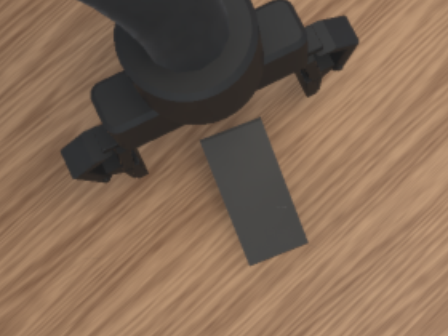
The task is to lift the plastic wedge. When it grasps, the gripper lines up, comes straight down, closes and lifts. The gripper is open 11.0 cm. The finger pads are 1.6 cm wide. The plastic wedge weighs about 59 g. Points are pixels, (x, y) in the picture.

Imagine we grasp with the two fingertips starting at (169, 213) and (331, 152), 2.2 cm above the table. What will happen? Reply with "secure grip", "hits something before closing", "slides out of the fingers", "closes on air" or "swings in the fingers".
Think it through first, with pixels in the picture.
Way in: clear.
The fingers overlap it by 0.4 cm from their tips.
Width at the pads: 4.0 cm
Once gripped, the pads press on it head-on.
Weight: about 59 g
Center of mass: (249, 178), 0.2 cm horizontally from the middle of where it's gripped
The pads can hold that.
Answer: secure grip
